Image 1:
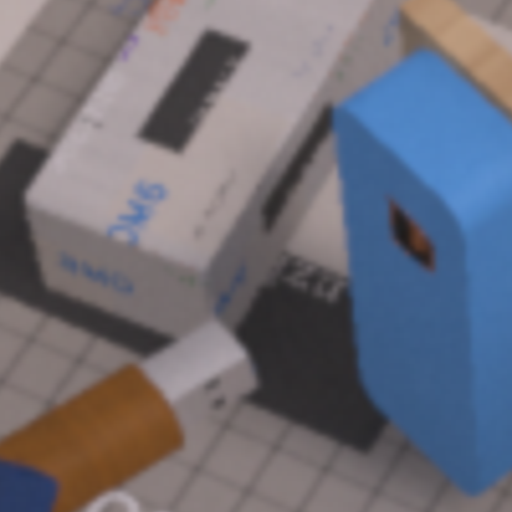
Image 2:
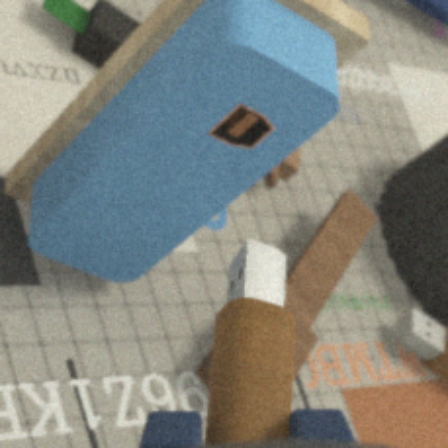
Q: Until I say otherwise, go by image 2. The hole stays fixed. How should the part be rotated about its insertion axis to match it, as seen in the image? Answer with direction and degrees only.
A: clockwise 15 degrees
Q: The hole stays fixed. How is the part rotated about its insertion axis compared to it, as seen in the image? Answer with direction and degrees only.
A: counterclockwise 15 degrees
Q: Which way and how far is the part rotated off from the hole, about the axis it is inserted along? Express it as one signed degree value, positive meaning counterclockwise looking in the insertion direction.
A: +15°
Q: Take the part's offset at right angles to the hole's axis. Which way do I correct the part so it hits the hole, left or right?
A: left
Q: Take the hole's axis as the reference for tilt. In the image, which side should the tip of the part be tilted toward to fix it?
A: Left
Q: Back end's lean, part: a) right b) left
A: b
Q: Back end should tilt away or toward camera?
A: away
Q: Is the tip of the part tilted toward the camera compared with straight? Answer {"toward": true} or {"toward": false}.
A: {"toward": false}
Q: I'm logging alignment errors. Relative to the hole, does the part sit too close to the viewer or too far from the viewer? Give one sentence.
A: It sits too close to the viewer.
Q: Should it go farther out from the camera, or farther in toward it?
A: Farther out from the camera, 1.4 mm.
